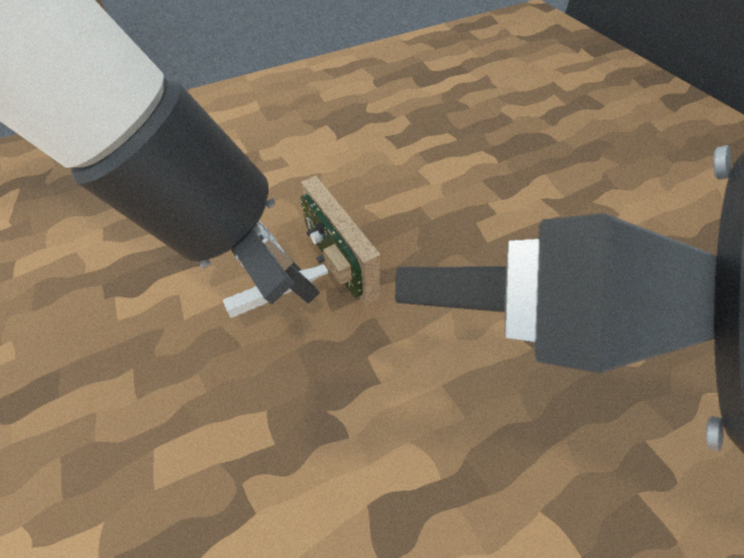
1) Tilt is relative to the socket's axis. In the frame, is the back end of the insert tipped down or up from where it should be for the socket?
up
